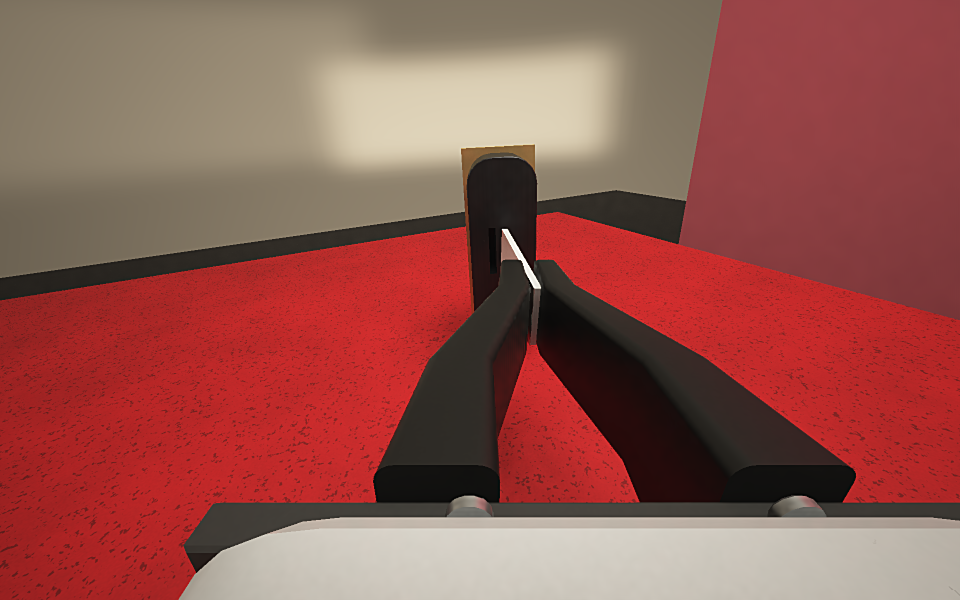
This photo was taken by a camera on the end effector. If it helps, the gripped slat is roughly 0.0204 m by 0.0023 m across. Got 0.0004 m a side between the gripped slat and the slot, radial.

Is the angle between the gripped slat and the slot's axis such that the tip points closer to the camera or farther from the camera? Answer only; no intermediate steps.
Closer
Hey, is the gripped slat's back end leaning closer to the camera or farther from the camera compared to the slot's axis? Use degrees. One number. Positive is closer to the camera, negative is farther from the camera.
-4
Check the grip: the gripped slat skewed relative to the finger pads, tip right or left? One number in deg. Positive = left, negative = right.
6
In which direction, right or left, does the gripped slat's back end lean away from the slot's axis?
Right
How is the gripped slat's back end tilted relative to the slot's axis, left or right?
Right
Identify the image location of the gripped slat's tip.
(503, 251)
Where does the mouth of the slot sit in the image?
(492, 251)
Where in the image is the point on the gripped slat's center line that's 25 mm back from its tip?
(514, 274)
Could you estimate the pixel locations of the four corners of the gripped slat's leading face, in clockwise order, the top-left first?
(501, 229), (507, 228), (505, 272), (500, 272)
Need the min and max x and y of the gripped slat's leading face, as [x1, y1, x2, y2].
[500, 228, 507, 272]
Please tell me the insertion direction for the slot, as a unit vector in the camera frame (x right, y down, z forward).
[0.00, -0.42, 0.91]
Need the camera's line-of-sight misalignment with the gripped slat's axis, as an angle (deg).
23
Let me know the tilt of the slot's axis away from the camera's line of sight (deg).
17
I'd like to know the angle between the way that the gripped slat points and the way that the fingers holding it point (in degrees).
7
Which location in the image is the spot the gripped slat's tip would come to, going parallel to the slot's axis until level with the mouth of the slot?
(503, 249)
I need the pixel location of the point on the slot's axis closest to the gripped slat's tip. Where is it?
(493, 253)
